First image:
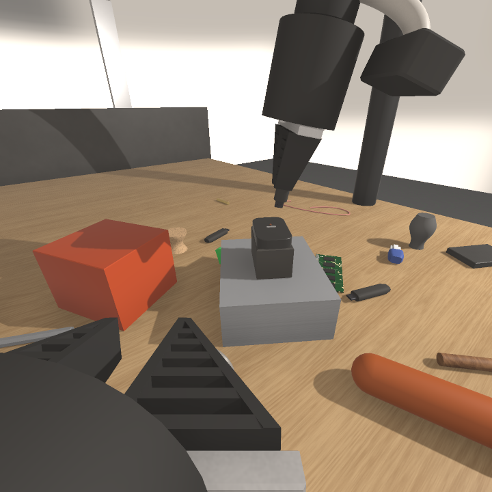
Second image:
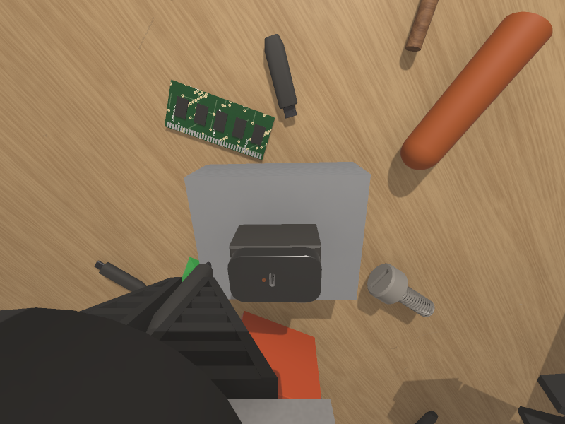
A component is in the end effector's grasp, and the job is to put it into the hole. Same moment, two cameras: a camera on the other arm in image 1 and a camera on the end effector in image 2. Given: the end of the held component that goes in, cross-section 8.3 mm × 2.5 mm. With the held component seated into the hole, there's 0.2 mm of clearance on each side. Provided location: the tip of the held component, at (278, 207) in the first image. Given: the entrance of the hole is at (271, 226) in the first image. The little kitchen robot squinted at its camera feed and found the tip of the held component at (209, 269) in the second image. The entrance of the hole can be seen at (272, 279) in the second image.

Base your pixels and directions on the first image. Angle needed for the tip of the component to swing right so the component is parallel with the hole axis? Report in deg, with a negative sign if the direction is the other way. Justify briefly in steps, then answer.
Tip at (278, 207)
10 mm back along its center line: (280, 197)
If it were straight, that would be at (278, 197)
The difference has a component of 2.1 px right
At about 1.06 px/mm, that's 2.1 / 1.06 = 2.0 mm
Its rear end leans asin(2.0 / 10) = 12° that way, so its tip points left
So: 12
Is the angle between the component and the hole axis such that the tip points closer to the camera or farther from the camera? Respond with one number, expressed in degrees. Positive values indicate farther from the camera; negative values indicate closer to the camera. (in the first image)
0
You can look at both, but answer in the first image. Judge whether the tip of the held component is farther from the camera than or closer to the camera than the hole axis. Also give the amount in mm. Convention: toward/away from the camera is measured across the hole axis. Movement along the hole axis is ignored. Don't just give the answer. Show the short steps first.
The first image: tip at (278, 207), hole at (271, 226)
The second image: tip at (209, 269), hole at (272, 279)
Let g be the gap along the axis, d the offset away from the first image's camera, and s the offset to the right in the first image
s ≈ 5.8 mm
In the first image it looks 18.9 mm out along the axis: 0.92 g + 0.4 d - 0.01 s = 18.9
In the second image it looks -30.5 mm across the axis (right is positive): -1.0 d + 0.05 s = -30.5
Solving: g = 7.2 mm, d = 30.8 mm
So: 30.8 mm farther
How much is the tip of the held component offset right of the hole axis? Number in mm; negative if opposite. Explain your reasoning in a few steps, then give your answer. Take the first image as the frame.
Tip at (278, 207), hole at (271, 226)
Gap along the axis ≈ 7.1 mm
Pushed straight in, it lands at (278, 214)
Its miss has a component of 6.2 px right
Scale that way ≈ 1.08 px/mm
Offset = 6.2 / 1.08 = 5.7 mm
So: 5.7
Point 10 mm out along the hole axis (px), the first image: (271, 216)
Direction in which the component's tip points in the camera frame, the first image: [-0.18, 0.86, 0.48]
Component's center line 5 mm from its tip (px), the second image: (205, 274)
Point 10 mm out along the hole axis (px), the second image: (270, 293)
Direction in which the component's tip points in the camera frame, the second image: [0.00, -0.18, 0.98]
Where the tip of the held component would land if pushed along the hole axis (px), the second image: (213, 261)
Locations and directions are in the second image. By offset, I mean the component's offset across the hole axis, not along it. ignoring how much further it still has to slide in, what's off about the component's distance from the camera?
it's too close
